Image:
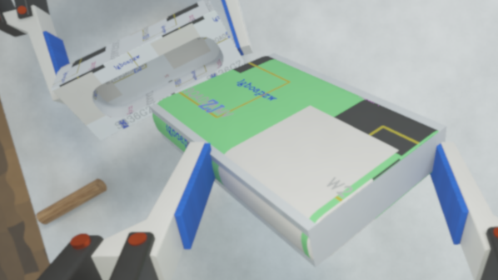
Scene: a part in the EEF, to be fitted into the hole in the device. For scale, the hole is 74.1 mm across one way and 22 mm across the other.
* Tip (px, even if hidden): (221, 93)
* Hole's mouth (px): (160, 77)
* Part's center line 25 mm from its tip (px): (248, 109)
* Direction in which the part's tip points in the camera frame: [-0.71, -0.39, 0.59]
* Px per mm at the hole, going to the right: 1.9
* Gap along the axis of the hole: 36.8 mm
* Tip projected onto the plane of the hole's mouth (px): (211, 67)
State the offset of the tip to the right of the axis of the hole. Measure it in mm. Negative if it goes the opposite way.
28.2
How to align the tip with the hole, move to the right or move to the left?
Left
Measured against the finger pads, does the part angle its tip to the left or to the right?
Left
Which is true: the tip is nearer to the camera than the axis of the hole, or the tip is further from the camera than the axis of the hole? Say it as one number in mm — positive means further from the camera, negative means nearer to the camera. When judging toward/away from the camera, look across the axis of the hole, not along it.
-1.9
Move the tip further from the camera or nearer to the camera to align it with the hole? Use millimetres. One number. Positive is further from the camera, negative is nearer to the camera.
1.9
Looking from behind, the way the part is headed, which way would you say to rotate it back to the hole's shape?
Counterclockwise.
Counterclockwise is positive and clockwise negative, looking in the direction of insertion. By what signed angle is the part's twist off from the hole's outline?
-14°
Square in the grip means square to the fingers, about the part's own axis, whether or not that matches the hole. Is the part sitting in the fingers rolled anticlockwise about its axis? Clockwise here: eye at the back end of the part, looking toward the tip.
Yes
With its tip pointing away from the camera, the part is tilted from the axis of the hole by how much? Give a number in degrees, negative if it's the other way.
1
